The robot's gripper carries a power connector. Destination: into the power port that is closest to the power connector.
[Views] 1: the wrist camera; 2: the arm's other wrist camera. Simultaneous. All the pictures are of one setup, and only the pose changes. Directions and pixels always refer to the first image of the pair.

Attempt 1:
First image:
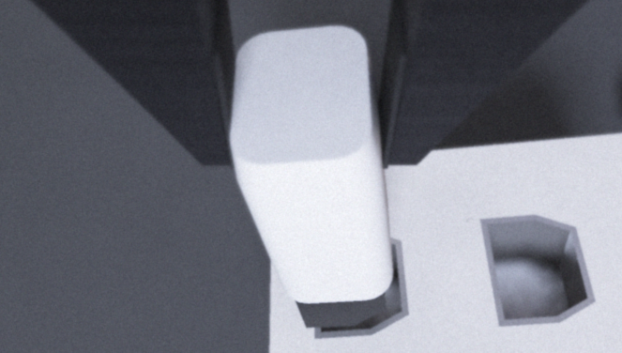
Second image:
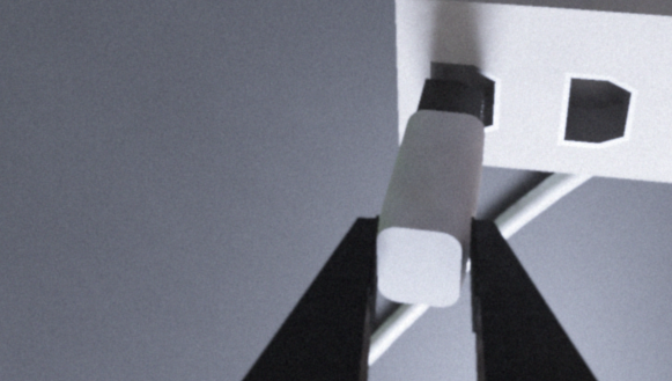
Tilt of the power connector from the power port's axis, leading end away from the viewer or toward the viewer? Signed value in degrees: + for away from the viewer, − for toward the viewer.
0
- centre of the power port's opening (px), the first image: (358, 280)
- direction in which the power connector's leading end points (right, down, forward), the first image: [0.14, 0.58, 0.80]

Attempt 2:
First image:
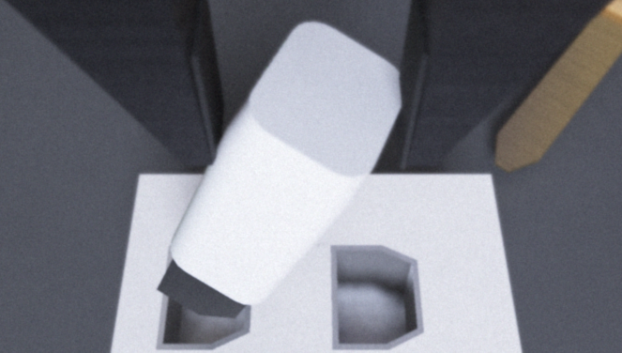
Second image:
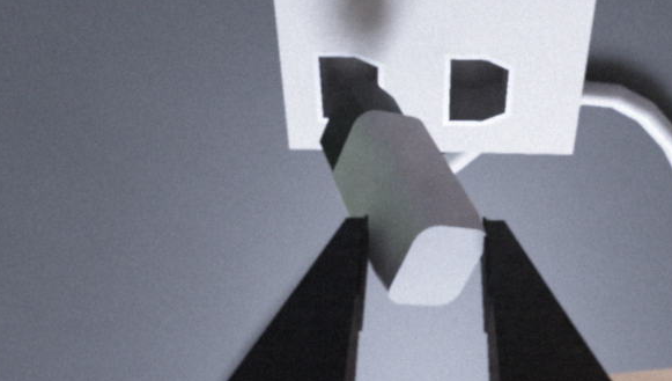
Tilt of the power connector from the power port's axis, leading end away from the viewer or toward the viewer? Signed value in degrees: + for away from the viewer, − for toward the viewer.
7
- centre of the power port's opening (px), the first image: (207, 295)
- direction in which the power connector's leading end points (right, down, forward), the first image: [-0.36, 0.54, 0.76]

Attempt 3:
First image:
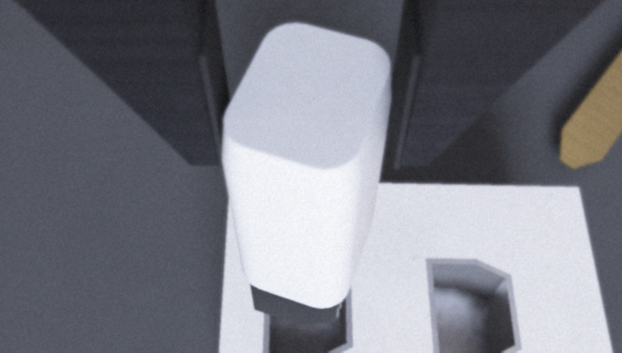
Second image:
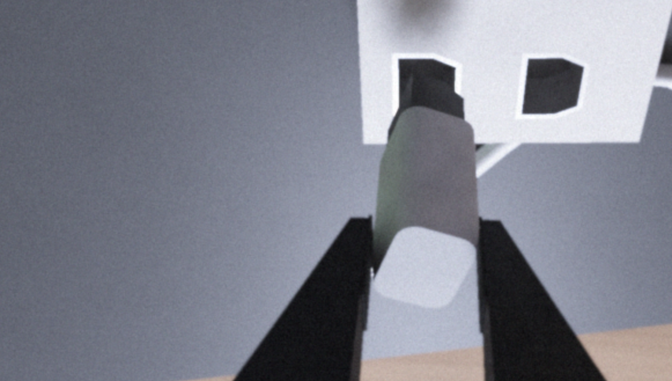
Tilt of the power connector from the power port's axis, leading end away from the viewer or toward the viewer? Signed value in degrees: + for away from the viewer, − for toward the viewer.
-5
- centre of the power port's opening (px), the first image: (308, 308)
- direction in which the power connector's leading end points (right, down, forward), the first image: [0.00, 0.58, 0.81]
